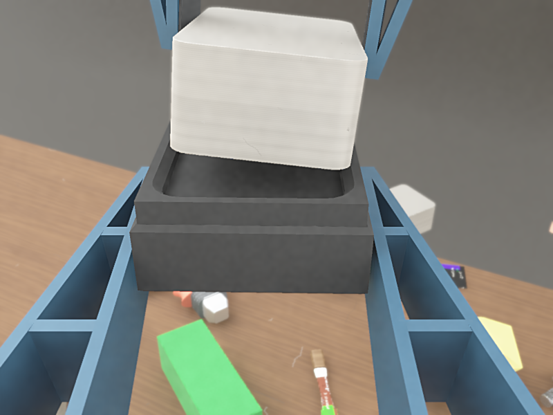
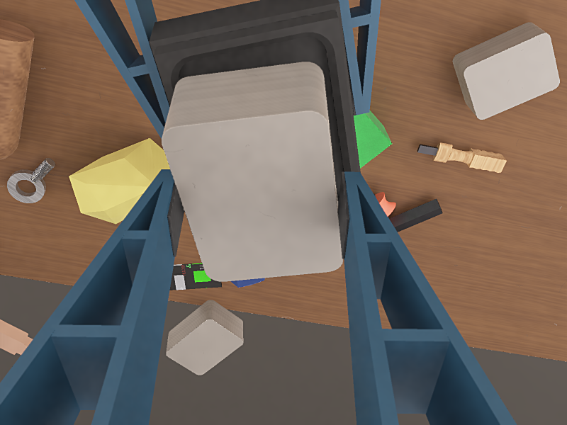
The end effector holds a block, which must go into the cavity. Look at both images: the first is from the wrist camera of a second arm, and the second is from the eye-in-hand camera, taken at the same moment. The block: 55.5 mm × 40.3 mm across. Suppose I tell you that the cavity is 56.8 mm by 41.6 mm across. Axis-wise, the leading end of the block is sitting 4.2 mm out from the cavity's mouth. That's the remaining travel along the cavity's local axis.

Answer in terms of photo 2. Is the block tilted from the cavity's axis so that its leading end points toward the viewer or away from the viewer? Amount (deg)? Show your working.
If it were straight, the block would be seen about 31° from end-on
It's seen about 37° from end-on
Its rear end leans 37 - 31 = 6° away from the viewer, so its leading end points toward the viewer
So: 6° toward
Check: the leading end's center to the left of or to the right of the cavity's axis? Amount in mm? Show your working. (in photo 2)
Leading end at (262, 153), cavity at (269, 141)
Gap along the axis ≈ 4.2 mm
Pushed straight in, it lands at (262, 146)
Its miss has a component of 7.5 px to the left
Scale that way ≈ 3.37 px/mm
Offset = 7.5 / 3.37 = 2.2 mm
So: 2.2 mm left
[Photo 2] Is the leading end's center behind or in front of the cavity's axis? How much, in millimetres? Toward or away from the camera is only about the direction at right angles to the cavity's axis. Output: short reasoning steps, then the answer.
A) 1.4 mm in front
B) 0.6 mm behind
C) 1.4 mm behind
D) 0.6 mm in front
Photo 2: leading end at (262, 153), cavity at (269, 141)
Photo 1: leading end at (266, 123), cavity at (257, 139)
Let g be the gap along the axis, d the offset away from photo 2's camera, and s the offset to the right in photo 2
s ≈ -2.2 mm
In photo 2 it looks 3.3 mm out along the axis: 0.5 g + 0.87 d + 0.01 s = 3.3
In photo 1 it looks 4.2 mm out along the axis: 0.91 g + 0.4 d + 0.06 s = 4.2
Solving: g = 4.1 mm, d = 1.4 mm
So: C
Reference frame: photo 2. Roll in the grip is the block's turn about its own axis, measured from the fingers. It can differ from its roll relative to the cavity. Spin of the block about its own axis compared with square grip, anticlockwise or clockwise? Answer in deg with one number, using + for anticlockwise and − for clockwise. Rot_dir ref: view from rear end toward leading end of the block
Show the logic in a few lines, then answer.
Across its leading end, its midline runs from (195, 161) to (331, 145)
Square in the fingers, that would run from (193, 152) to (331, 154)
So it's rolled about 9° anticlockwise
So: 9
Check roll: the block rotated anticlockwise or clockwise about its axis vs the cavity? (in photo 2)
clockwise
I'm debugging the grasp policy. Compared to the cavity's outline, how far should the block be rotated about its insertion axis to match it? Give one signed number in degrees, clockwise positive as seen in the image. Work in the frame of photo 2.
-2°
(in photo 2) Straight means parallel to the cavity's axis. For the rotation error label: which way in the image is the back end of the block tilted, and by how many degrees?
Left, 5°
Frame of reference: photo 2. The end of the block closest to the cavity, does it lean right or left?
It leans right.
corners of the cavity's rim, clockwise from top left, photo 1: (192, 100), (331, 101), (347, 194), (157, 192)
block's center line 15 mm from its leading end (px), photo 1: (272, 64)
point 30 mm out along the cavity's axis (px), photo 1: (256, 21)
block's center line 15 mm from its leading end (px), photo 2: (261, 186)
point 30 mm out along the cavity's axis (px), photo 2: (275, 199)
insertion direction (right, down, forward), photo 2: [-0.07, -0.59, 0.80]
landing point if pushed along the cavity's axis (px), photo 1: (266, 138)
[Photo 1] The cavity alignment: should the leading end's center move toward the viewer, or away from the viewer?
toward
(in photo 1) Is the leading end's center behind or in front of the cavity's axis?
behind
